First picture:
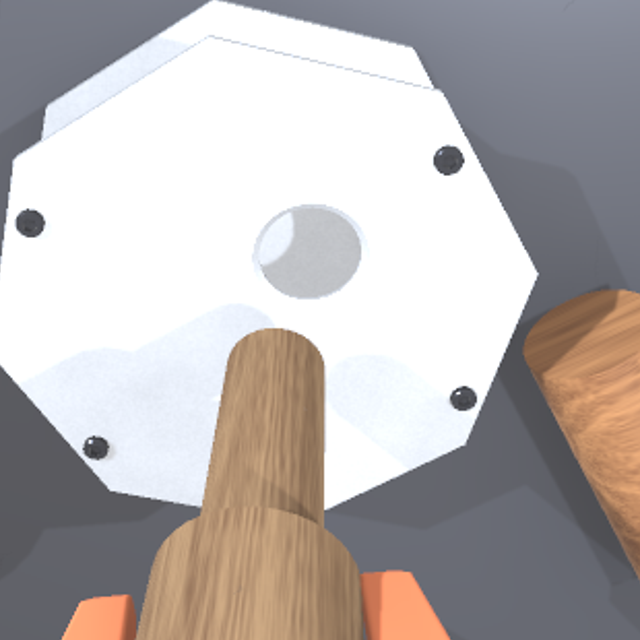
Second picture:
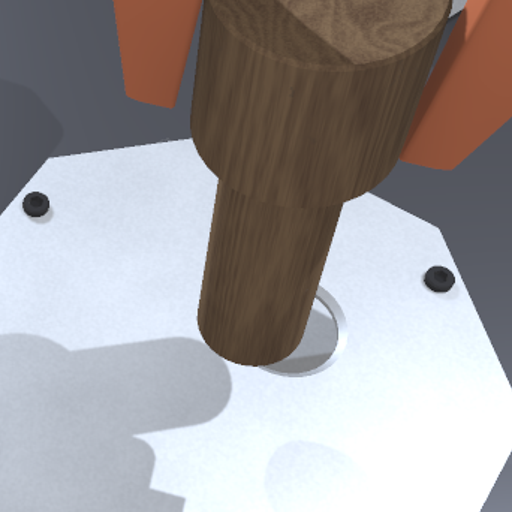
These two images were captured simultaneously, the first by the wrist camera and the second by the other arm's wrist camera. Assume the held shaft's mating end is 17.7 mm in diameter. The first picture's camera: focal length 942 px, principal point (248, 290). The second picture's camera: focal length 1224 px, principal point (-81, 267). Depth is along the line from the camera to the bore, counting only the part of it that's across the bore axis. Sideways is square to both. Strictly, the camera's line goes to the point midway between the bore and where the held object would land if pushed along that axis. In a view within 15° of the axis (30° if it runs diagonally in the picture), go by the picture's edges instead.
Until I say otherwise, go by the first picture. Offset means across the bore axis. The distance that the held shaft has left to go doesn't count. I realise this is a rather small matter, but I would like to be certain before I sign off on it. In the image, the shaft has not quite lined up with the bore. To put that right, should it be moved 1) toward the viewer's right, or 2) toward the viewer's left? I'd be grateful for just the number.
1
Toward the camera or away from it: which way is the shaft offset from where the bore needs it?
Away
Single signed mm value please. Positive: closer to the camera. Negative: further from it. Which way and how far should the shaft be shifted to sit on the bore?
12.5
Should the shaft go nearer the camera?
Yes
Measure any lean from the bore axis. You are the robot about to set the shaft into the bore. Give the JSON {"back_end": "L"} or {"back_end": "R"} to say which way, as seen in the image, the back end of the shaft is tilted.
{"back_end": "L"}
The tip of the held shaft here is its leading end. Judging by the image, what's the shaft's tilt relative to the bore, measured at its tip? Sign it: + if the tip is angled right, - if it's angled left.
5°
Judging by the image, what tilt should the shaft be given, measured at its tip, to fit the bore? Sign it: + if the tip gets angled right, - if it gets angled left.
-5°
